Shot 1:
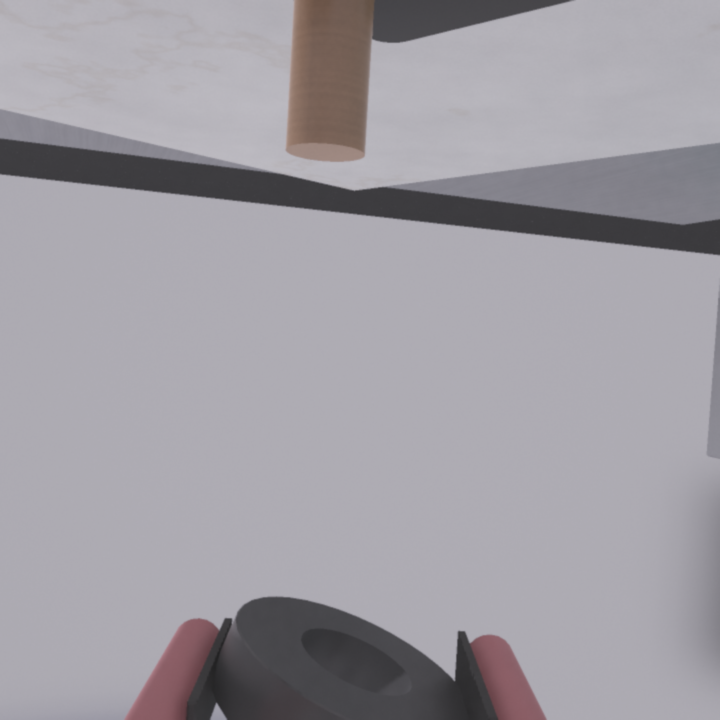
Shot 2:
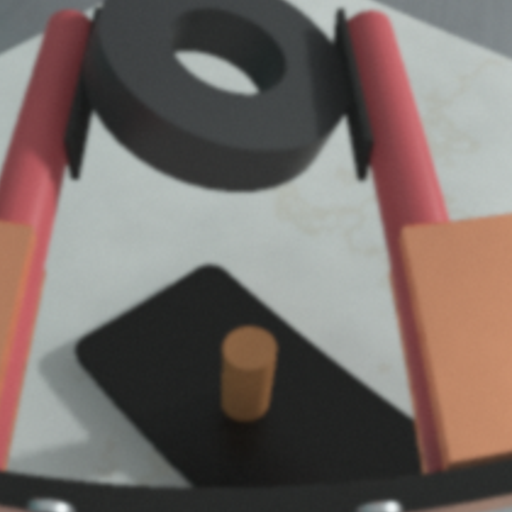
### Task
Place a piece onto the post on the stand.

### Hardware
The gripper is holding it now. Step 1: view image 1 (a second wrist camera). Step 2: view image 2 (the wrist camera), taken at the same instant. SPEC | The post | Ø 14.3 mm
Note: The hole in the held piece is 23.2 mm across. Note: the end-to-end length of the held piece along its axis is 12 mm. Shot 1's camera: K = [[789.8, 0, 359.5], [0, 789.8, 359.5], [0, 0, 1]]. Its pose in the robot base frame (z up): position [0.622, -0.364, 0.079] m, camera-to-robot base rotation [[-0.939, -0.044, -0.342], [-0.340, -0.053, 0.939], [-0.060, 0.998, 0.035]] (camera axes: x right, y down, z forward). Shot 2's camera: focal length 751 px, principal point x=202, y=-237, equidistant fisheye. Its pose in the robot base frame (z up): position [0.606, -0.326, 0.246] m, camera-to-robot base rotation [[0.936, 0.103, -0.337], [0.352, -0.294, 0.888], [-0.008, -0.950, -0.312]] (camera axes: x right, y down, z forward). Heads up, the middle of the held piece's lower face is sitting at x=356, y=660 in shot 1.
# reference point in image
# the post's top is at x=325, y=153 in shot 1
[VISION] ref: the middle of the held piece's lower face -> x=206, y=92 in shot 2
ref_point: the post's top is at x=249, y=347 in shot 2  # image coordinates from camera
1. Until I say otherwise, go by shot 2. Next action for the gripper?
Tilt the piece's rear end 20° left, pivoting on its leading end. Move the piece 11.5 mm right and 7.1 mm to the near side. Then guide it straight on.
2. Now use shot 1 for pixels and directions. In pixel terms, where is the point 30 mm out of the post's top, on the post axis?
x=315, y=319
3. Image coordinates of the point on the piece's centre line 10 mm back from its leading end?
x=336, y=707
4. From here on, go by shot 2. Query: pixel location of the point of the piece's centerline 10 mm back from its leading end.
x=224, y=57
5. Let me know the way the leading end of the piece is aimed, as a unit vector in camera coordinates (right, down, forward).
[-0.33, 0.89, 0.31]
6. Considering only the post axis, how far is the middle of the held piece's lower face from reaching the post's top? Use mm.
95.1 mm
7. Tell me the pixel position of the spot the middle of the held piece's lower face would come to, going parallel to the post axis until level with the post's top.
x=208, y=326
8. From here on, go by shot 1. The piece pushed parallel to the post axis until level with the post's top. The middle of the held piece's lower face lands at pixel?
x=386, y=165
